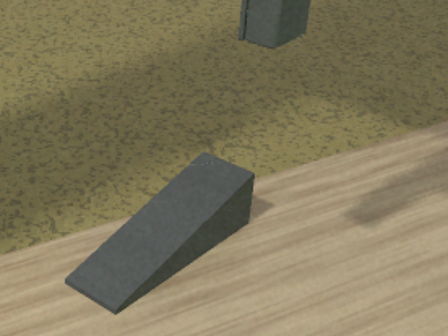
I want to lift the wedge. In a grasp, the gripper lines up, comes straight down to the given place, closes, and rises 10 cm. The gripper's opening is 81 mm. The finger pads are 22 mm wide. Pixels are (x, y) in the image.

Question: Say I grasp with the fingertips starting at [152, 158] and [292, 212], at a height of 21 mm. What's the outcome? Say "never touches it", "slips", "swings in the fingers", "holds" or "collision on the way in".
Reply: holds
